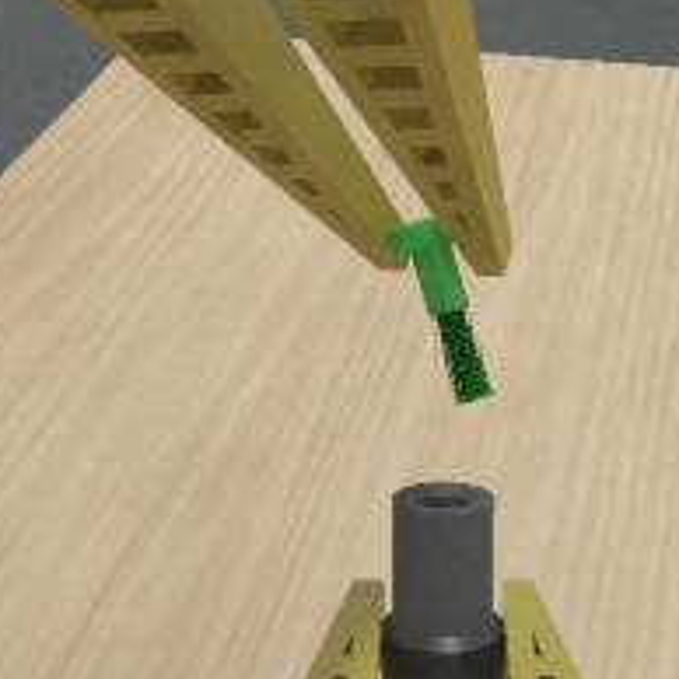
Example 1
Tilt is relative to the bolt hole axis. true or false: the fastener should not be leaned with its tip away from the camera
false

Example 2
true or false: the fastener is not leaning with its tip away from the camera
true

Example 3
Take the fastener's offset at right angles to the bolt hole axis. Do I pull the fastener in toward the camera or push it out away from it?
Pull it in toward the camera, 5.8 mm.

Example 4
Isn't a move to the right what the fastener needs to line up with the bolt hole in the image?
No

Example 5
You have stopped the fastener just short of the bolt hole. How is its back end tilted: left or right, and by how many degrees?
Left, 17°
